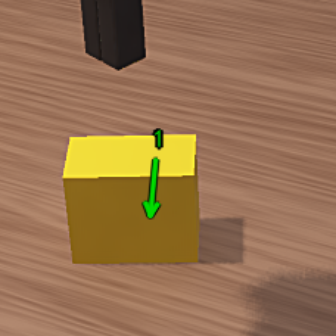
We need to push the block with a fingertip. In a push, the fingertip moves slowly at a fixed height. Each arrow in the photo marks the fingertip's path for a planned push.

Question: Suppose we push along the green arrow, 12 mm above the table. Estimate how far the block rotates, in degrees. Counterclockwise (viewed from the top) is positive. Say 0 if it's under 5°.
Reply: -28
